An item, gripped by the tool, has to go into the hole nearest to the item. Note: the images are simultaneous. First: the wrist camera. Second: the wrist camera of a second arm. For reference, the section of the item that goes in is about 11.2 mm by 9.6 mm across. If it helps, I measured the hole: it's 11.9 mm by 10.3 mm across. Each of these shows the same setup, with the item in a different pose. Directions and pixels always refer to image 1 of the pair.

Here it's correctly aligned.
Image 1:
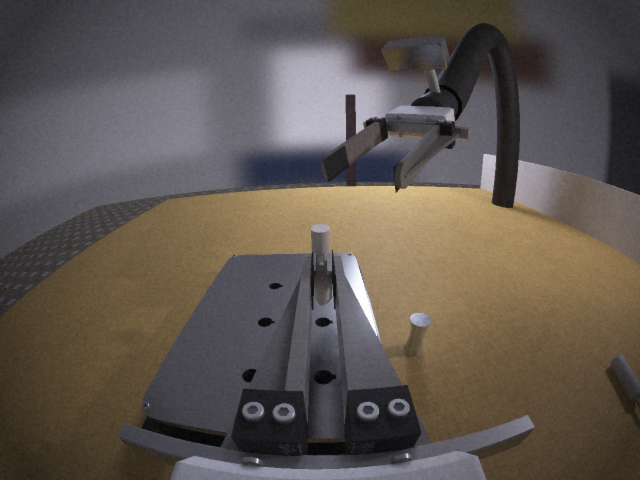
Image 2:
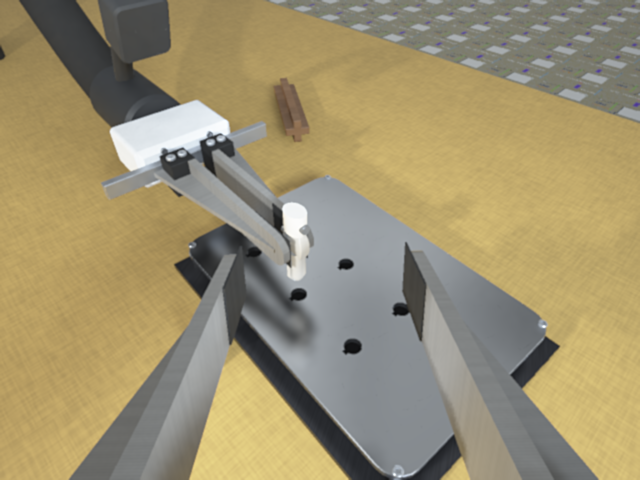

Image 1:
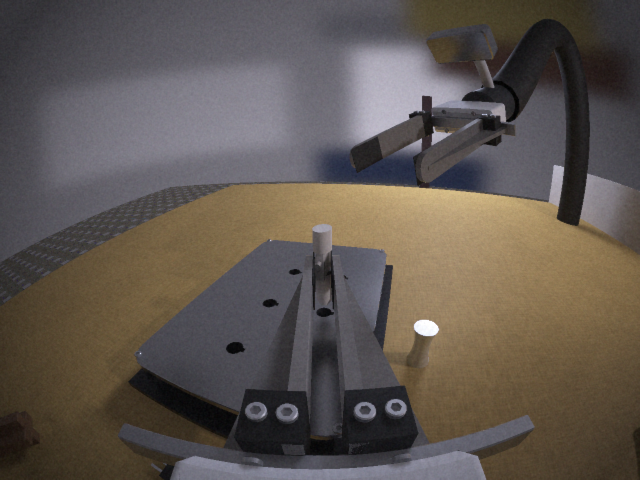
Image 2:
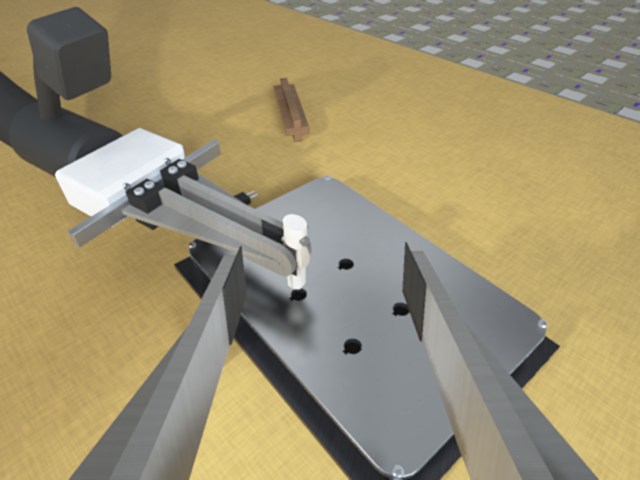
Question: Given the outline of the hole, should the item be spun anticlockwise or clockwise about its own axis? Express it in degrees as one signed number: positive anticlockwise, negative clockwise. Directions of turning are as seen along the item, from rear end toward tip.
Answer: 0
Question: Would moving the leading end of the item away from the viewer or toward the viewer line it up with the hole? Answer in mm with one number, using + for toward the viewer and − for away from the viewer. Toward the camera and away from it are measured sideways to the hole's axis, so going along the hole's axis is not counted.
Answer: -0.3
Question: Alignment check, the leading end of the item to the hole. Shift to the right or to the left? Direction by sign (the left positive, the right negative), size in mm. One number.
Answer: -0.1
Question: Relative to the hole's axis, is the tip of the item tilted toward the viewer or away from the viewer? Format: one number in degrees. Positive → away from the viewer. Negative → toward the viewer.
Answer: 0
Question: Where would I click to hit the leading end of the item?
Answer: (323,303)
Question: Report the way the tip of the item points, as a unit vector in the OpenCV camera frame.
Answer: [0.02, 0.92, 0.39]
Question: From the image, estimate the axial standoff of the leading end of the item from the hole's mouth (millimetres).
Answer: 7.1 mm
